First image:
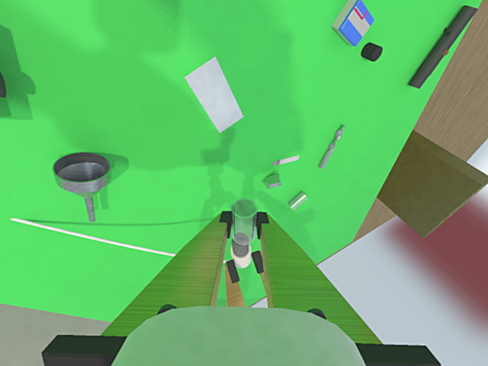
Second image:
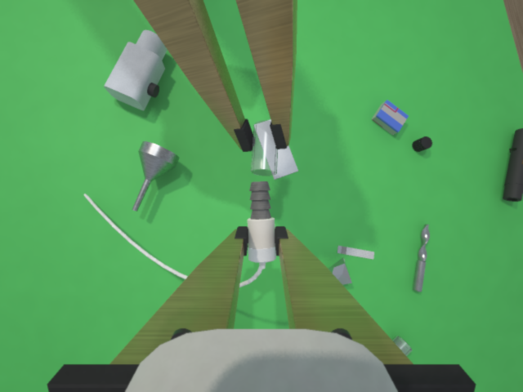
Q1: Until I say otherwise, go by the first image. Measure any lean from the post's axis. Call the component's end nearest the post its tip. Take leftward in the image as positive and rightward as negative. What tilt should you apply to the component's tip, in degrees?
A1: -2°
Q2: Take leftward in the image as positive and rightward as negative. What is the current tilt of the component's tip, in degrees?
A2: 2°
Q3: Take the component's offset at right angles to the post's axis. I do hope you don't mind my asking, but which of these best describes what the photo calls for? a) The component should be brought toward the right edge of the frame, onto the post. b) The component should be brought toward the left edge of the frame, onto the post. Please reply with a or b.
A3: b
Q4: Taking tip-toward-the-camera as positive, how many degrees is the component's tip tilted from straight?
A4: 11 degrees
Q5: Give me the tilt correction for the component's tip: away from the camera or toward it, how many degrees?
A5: Away from the camera, 11°
